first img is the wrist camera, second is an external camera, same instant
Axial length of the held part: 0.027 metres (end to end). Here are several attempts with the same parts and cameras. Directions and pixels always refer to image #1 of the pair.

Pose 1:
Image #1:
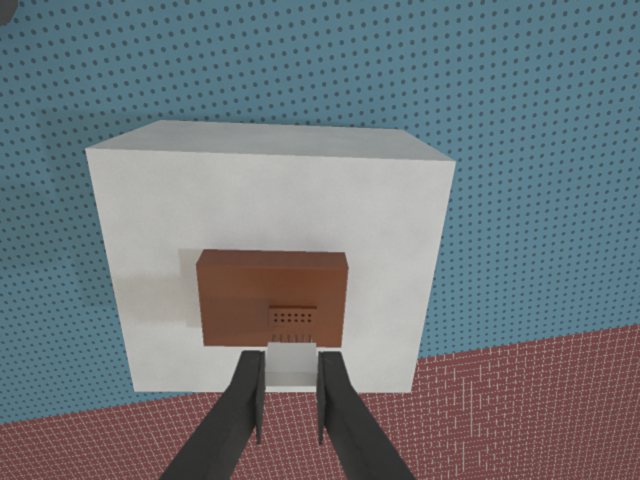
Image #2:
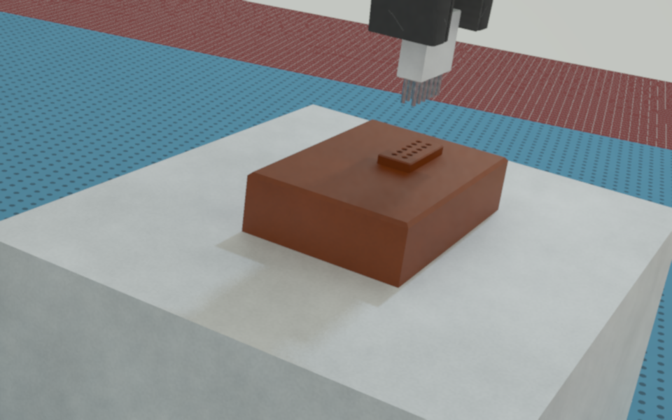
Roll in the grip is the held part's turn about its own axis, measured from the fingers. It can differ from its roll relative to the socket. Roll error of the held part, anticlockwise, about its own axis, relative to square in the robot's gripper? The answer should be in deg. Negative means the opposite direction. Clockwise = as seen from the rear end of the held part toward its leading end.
0
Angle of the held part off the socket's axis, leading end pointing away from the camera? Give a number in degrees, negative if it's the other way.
0
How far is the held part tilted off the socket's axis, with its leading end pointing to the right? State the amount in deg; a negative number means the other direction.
0
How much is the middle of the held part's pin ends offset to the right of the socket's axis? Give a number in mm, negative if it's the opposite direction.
0.0

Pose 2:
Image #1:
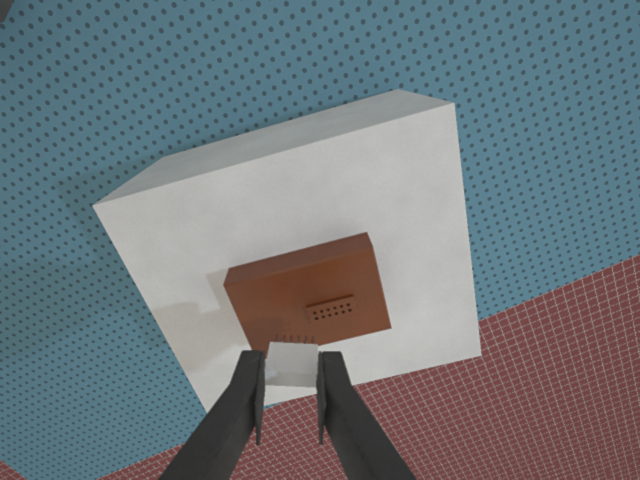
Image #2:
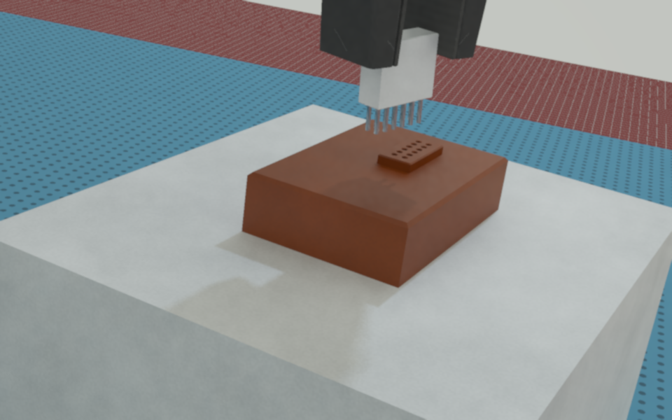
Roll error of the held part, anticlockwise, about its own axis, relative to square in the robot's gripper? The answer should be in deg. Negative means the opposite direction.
0
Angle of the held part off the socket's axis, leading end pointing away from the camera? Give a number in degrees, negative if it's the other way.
2
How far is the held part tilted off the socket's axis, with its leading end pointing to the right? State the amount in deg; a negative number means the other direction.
3
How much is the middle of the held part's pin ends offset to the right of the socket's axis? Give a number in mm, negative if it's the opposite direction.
-19.3

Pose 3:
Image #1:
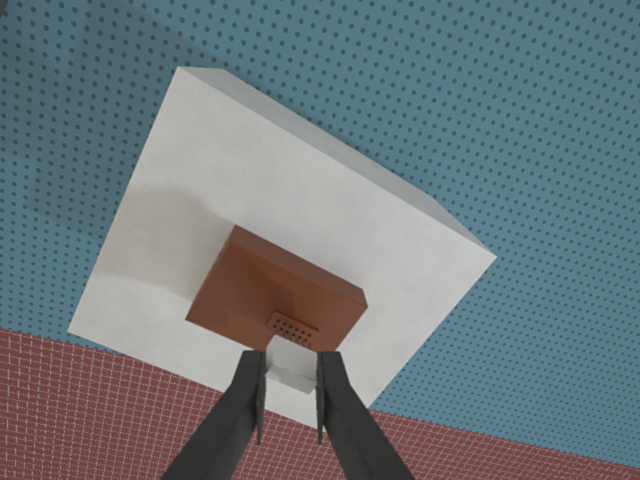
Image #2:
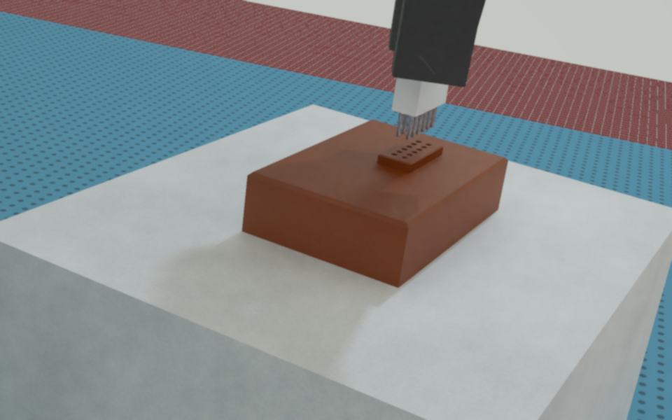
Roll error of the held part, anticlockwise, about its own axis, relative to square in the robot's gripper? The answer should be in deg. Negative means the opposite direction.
-28
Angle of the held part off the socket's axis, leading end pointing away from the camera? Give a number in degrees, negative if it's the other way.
0
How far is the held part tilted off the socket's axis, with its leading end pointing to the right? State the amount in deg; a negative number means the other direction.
0
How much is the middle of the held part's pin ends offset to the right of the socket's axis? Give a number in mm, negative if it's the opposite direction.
0.0

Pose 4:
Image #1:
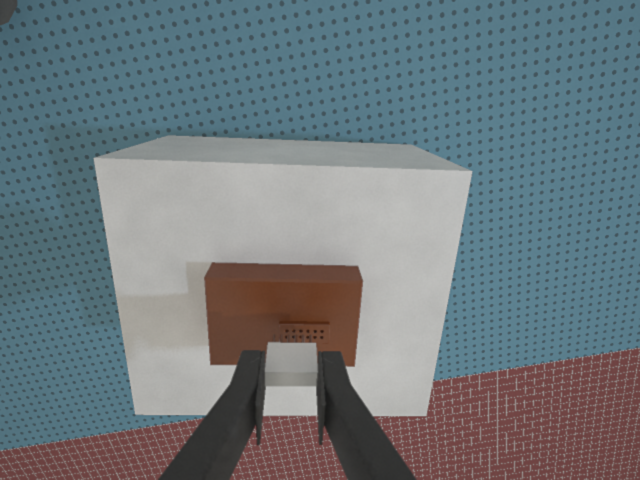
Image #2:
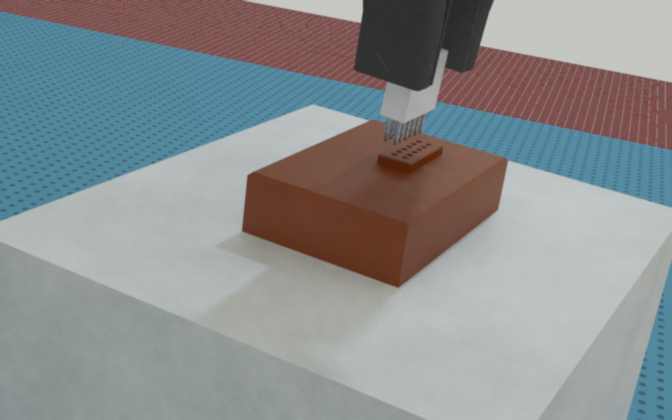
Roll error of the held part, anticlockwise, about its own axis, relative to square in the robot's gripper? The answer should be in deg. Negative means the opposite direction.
0
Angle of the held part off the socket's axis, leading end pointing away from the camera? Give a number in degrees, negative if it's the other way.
-4
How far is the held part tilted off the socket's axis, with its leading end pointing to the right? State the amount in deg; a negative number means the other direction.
0
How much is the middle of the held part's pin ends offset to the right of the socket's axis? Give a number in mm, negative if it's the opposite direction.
-6.0

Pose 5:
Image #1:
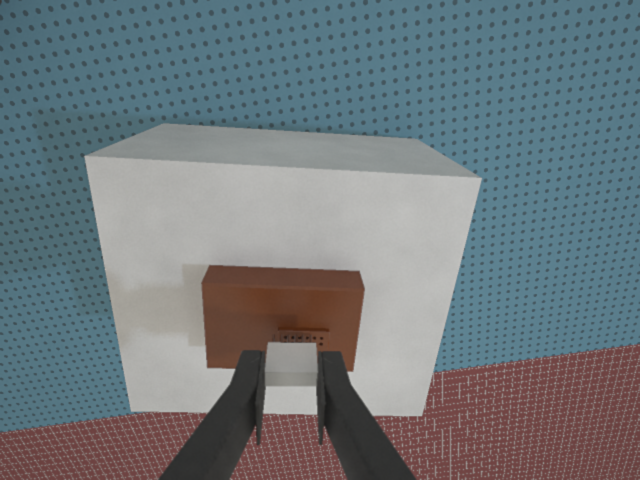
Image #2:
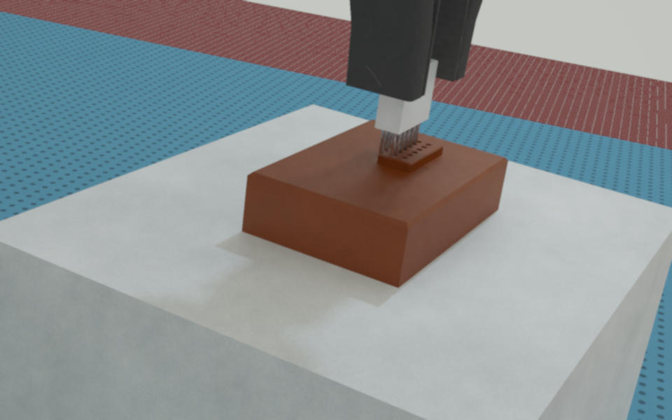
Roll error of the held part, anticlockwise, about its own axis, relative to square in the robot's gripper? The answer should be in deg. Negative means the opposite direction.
0
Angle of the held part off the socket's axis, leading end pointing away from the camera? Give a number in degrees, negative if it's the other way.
0
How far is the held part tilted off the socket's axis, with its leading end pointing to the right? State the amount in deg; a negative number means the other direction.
0
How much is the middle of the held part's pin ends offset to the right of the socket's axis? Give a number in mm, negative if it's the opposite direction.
-5.4

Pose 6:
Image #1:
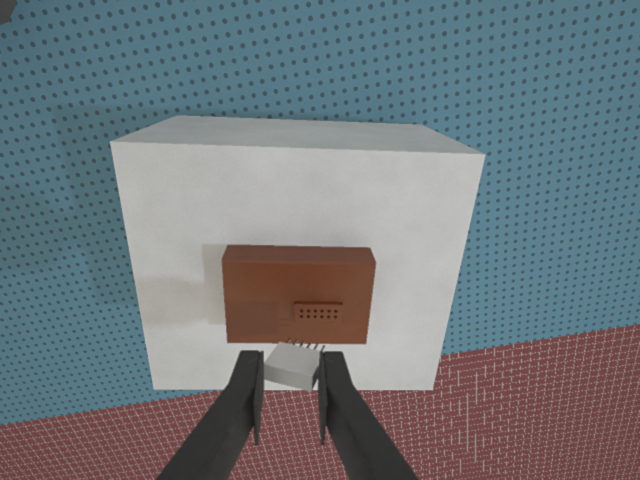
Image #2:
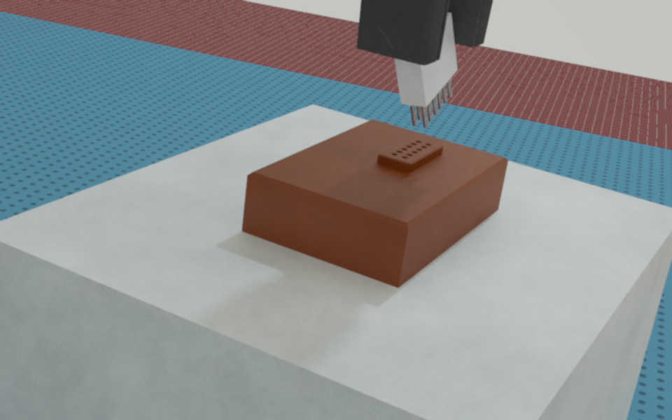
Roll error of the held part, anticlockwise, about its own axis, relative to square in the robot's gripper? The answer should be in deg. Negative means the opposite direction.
-1
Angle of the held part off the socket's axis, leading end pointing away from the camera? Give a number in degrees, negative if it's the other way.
10
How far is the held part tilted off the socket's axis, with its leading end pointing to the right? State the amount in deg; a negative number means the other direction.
18
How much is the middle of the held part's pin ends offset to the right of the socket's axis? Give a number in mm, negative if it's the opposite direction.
-6.8
